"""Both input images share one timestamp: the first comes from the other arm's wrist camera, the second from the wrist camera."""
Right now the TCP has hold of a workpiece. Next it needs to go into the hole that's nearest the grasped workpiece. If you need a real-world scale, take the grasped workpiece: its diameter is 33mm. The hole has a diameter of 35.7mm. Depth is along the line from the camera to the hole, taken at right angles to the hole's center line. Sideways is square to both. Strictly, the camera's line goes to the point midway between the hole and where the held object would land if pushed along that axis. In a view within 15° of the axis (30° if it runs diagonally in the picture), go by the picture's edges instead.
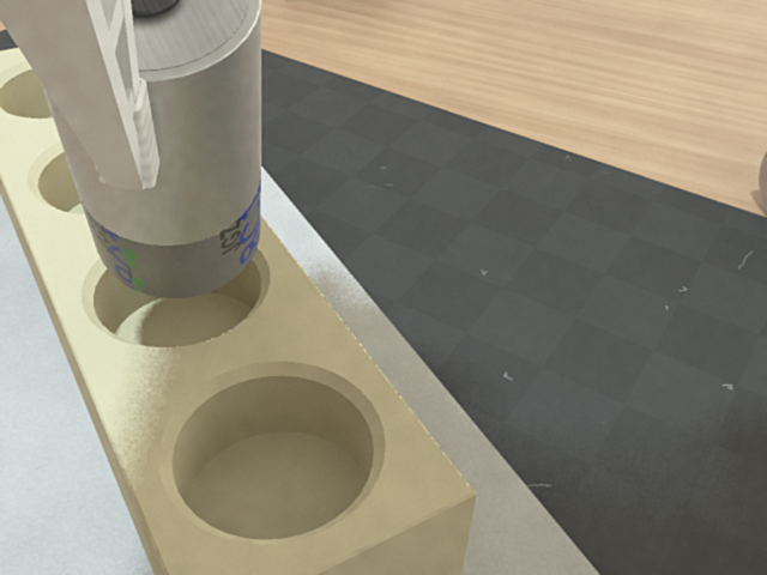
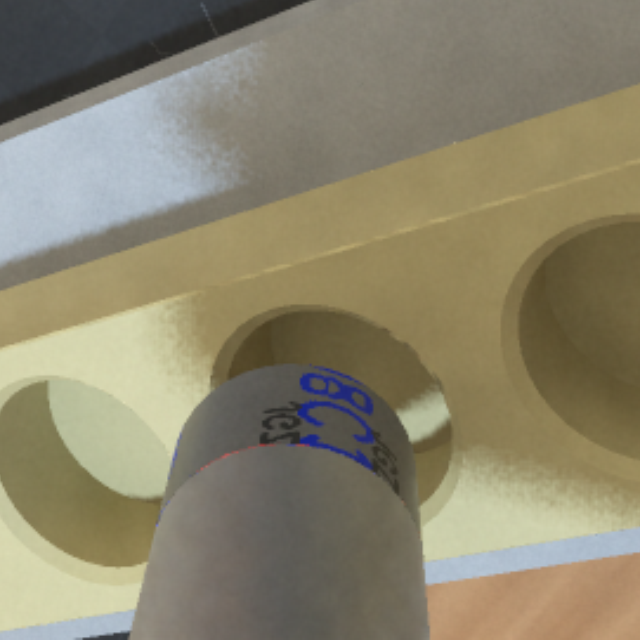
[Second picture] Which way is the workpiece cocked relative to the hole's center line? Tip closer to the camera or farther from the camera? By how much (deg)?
farther, 13 degrees
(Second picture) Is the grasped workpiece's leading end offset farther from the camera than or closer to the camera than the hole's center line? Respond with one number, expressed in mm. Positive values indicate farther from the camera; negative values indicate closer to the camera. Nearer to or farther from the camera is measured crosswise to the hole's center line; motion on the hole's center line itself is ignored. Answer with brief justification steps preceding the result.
The second picture: tip at (294, 472), hole at (331, 425)
The first picture: tip at (178, 227), hole at (177, 281)
Let g be the gap along the axis, d the offset away from the second picture's camera, and s the offset to the right in the second picture
s ≈ -0.9 mm
In the second picture it looks 7.8 mm out along the axis: 0.64 g + 0.76 d = 7.8
In the first picture it looks 2.1 mm across the axis (right is positive): -0.77 d - 0.64 s = 2.1
Solving: g = 14.5 mm, d = -2.0 mm
Answer: -2.0
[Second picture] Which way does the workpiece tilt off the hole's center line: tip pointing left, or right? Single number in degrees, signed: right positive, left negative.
-15
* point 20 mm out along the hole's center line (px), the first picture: (163, 205)
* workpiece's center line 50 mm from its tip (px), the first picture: (150, 47)
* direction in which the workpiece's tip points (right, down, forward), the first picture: [-0.12, 0.48, 0.87]
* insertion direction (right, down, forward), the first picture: [-0.03, 0.74, 0.67]
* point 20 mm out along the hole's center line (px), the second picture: (278, 510)
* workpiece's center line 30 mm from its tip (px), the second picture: (282, 622)
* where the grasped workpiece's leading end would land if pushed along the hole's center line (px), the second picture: (332, 413)
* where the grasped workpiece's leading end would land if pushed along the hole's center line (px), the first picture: (187, 281)
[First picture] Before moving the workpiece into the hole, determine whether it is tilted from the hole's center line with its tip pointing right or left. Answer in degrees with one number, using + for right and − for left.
0
